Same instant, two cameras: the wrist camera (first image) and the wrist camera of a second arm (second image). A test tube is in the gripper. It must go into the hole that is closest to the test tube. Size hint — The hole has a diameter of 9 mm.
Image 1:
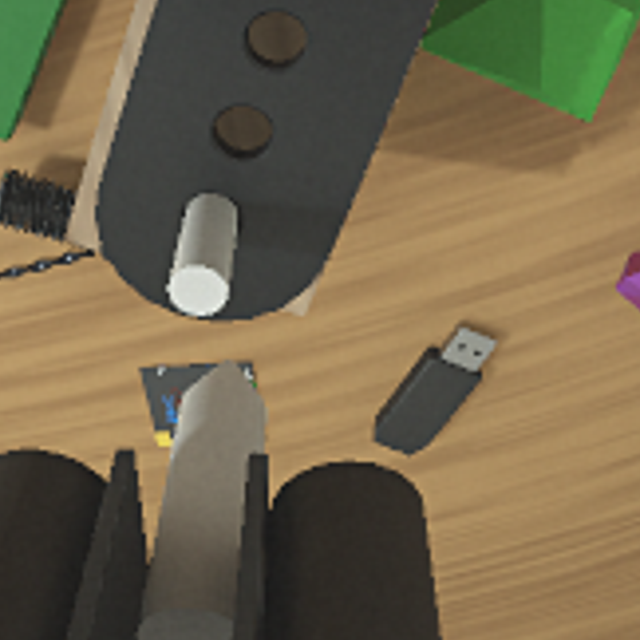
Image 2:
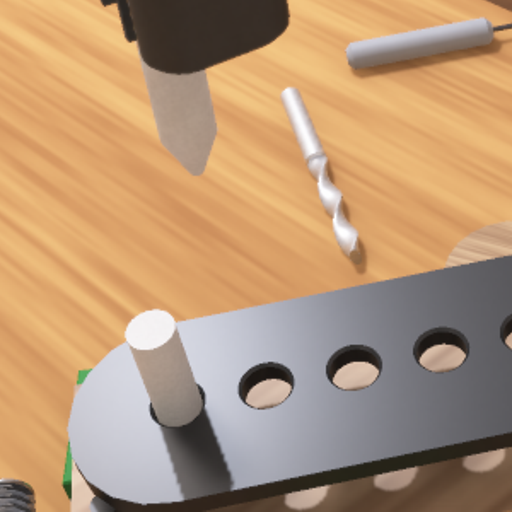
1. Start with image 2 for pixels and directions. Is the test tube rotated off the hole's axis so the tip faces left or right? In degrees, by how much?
3° left
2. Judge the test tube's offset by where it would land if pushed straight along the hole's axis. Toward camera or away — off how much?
2 mm toward the camera.
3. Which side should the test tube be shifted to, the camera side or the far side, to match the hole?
The far side, 2 mm.
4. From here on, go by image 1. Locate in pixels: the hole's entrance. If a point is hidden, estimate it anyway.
(242,135)
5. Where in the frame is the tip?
(229,368)
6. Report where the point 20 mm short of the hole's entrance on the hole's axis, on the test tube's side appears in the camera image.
(232,196)
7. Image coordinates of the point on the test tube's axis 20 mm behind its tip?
(212,493)
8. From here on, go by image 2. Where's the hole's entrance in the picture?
(266,385)
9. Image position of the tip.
(197,171)
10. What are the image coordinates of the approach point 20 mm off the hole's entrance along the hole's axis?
(245,313)
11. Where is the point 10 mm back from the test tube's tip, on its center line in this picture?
(185,119)
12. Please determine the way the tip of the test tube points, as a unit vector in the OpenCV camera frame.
[0.07, 0.77, 0.64]
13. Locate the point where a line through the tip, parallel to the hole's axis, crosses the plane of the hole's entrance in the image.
(263,397)
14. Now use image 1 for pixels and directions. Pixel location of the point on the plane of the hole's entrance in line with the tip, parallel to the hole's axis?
(256,143)
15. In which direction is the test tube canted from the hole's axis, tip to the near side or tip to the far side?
Far side
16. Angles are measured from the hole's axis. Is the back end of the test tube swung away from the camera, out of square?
No
